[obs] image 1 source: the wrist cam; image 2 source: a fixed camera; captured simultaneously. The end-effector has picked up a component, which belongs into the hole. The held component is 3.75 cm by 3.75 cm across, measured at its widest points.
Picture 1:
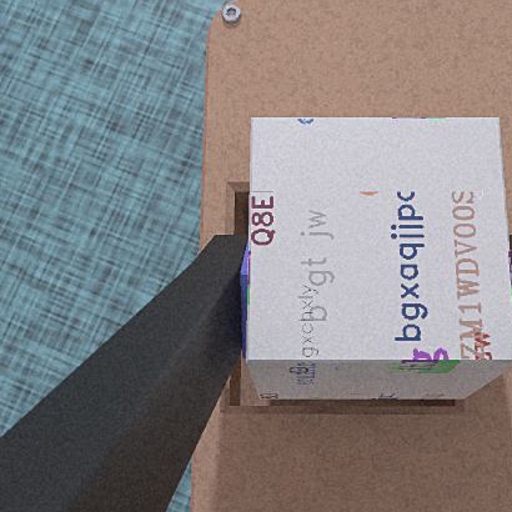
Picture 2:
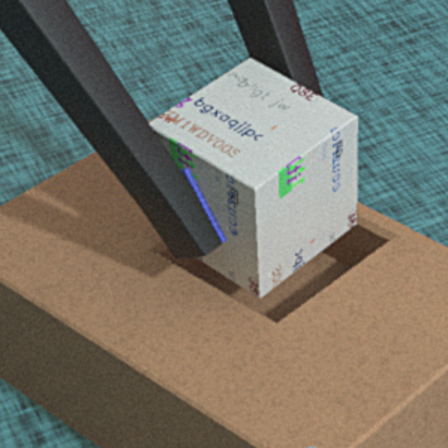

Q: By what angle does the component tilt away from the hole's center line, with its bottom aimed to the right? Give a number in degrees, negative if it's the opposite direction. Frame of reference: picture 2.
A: -1
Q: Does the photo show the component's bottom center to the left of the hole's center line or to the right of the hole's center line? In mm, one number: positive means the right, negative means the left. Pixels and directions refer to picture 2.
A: -4.1
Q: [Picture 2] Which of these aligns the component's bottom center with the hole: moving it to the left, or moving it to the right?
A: right
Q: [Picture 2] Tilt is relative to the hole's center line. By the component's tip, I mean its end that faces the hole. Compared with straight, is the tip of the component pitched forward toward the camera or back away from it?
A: The tip is pitched back away from the camera.
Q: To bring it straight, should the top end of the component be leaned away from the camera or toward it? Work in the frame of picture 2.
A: Lean it 5 degrees away from the camera.
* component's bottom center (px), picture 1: x=359, y=300
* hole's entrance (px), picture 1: x=341, y=293
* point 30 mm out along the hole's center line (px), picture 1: x=342, y=258
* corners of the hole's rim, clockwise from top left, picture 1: x=233, y=189, x=449, y=187, x=456, y=406, x=228, y=405
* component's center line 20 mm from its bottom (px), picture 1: x=368, y=269
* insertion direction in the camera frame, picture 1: [0.05, 0.20, 0.98]
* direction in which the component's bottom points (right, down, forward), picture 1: [0.00, 0.28, 0.96]
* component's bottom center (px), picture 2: x=257, y=228
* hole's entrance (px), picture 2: x=273, y=242
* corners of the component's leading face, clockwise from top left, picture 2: x=156, y=233, x=254, y=164, x=356, y=224, x=260, y=299
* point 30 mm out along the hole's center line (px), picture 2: x=267, y=150
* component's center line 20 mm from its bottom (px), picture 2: x=254, y=171
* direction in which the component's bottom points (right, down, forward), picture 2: [-0.02, 0.76, 0.65]
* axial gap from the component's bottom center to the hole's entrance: 5.4 mm
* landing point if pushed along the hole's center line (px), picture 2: x=258, y=244
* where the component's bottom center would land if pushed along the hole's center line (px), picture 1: x=358, y=305
